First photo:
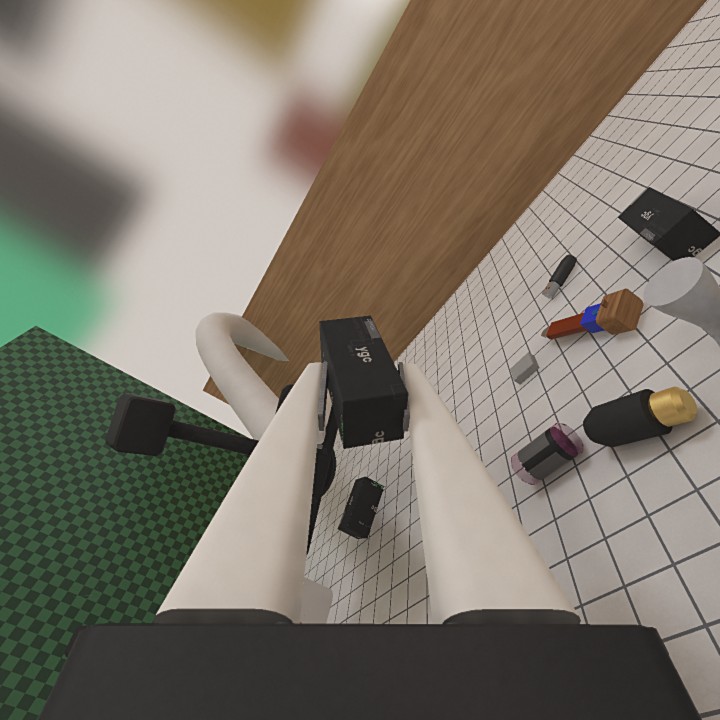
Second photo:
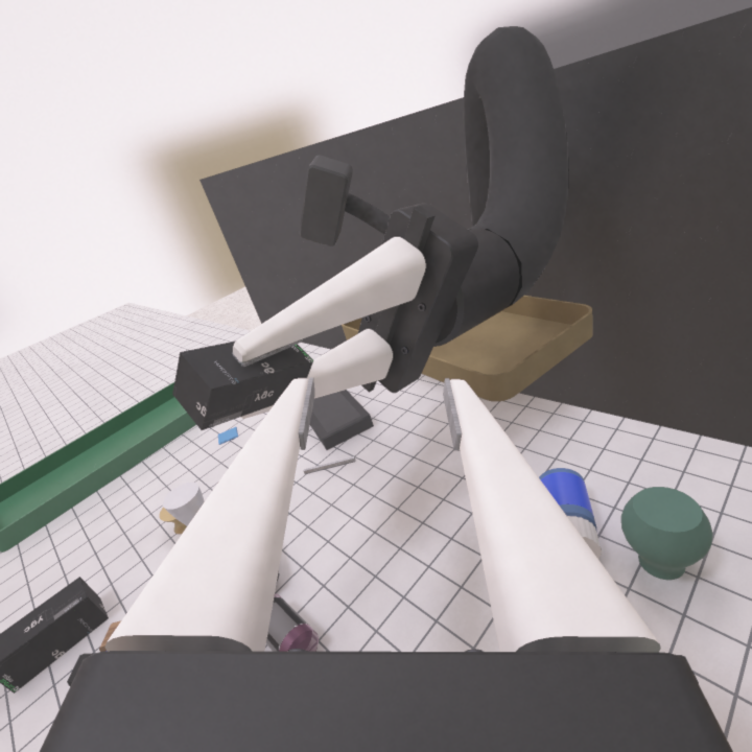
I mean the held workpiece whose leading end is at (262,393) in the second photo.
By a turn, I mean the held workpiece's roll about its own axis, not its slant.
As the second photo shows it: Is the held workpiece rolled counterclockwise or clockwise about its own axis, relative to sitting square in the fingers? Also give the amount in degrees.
Clockwise, 13°
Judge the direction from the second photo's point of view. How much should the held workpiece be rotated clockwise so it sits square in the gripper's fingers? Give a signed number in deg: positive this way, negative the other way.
-13
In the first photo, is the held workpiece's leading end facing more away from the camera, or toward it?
Away
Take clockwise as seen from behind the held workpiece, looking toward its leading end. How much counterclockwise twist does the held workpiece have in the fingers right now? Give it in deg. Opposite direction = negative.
+13
